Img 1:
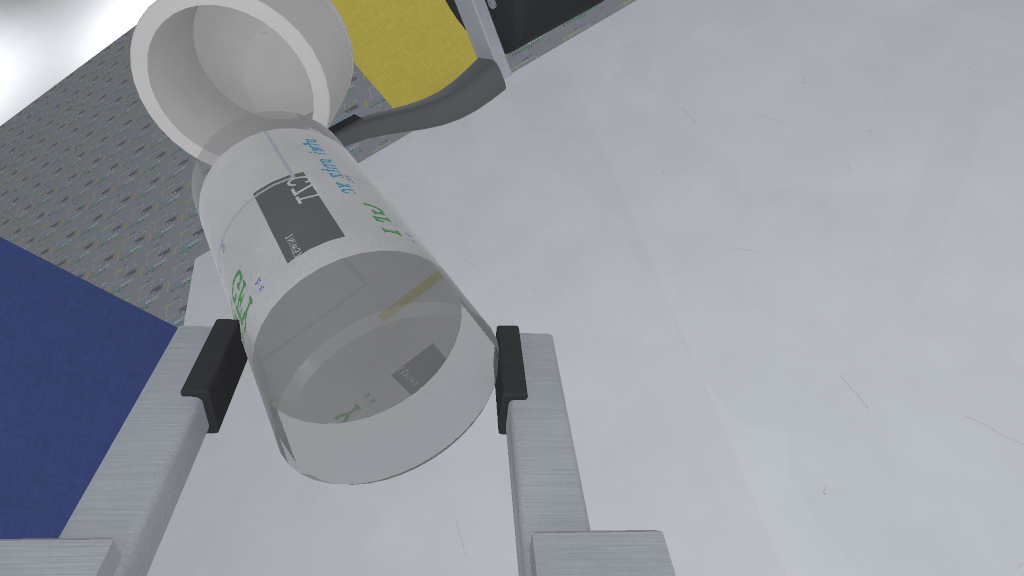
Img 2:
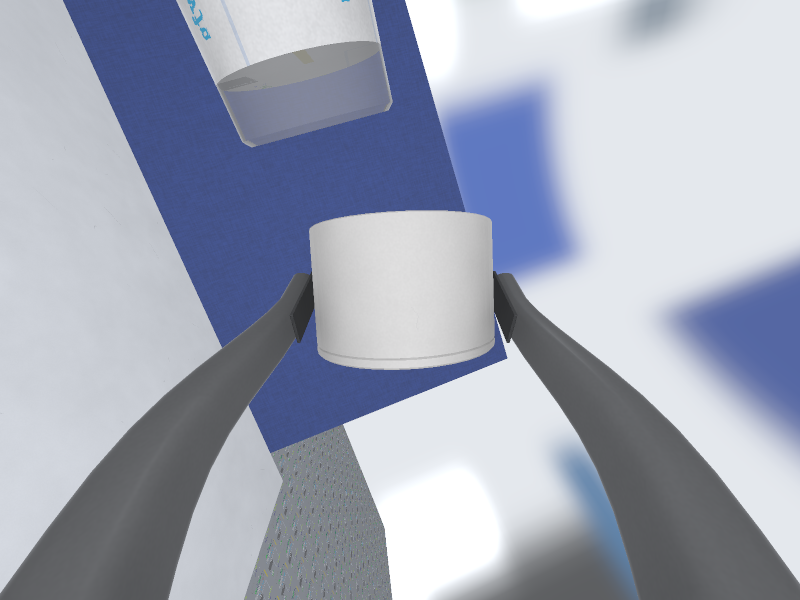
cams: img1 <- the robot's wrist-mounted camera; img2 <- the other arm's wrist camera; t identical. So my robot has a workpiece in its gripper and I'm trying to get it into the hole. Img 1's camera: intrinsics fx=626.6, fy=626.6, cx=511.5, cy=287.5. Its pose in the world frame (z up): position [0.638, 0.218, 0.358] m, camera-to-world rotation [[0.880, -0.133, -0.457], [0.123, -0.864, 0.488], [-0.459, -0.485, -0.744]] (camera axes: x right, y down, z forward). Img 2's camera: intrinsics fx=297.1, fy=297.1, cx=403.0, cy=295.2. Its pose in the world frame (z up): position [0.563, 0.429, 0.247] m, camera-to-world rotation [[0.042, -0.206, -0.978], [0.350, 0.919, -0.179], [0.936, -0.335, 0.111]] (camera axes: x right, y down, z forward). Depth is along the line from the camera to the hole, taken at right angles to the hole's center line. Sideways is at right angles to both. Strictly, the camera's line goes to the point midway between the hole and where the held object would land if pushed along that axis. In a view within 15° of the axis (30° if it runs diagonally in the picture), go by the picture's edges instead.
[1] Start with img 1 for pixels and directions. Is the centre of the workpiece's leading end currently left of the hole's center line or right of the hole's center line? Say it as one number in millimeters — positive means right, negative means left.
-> 29.3
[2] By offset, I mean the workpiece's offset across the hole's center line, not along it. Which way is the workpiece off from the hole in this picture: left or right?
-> right
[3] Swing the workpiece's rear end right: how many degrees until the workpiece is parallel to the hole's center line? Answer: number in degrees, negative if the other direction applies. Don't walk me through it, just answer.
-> -21
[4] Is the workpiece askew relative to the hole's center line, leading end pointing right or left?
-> left
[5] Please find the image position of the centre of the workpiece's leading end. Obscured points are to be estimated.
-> (275, 183)
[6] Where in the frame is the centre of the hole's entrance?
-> (232, 90)
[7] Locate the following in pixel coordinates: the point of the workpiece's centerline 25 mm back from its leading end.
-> (294, 217)
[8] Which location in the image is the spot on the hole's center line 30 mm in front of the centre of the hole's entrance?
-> (201, 123)
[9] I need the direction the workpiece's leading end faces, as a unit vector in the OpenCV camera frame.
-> [-0.50, -0.54, 0.67]
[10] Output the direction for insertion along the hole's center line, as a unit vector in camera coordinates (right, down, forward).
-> [0.00, -0.62, 0.78]
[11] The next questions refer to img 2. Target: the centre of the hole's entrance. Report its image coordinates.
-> (400, 228)
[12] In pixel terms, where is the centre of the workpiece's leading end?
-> (321, 128)
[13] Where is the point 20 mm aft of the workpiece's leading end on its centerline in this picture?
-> (298, 58)
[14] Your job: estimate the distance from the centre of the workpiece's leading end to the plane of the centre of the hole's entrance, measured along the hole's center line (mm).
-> 34.5
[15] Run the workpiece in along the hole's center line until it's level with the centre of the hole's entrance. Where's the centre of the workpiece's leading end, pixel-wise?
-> (328, 227)
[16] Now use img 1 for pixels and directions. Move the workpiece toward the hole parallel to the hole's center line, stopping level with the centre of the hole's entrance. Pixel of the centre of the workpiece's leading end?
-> (301, 140)
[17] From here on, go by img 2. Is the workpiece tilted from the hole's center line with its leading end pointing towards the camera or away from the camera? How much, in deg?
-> 27° away
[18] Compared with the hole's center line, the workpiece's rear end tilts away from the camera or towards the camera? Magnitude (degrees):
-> 27° towards
